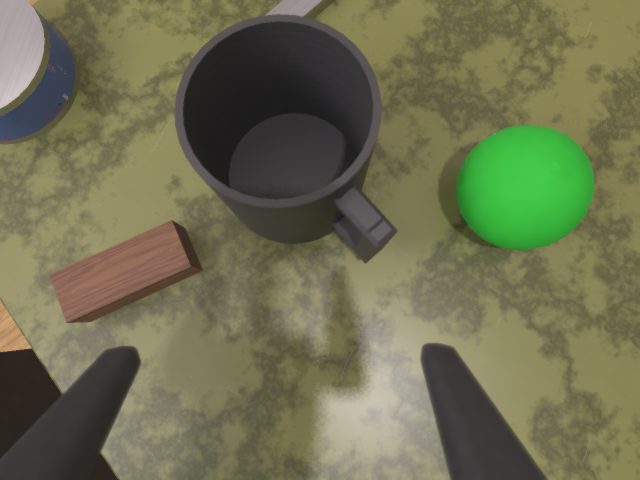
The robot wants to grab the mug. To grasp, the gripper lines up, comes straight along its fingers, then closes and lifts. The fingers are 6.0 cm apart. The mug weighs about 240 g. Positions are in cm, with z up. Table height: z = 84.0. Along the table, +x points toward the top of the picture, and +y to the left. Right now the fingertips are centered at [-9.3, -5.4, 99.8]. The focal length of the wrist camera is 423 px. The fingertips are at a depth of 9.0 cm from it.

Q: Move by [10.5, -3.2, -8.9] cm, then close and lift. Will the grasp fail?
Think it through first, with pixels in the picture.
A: Open fingertips: [308, 102] and [438, 100]
Their height above the table: 7.0 cm
Way in: clear.
The fingers overlap it by 2.6 cm from their tips.
Width at the pads: 0.4 cm
Once gripped, the pads press on it about 10° from head-on.
Weight: about 240 g
Center of mass: [295, 161]
The pads can hold that.
Answer: No.

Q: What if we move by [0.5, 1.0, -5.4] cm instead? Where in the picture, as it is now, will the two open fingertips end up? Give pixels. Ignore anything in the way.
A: [180, 325] and [356, 323]

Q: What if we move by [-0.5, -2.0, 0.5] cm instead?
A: [227, 384] and [529, 381]

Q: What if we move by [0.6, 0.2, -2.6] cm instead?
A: [176, 325] and [393, 323]

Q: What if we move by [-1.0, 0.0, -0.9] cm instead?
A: [152, 395] and [414, 393]
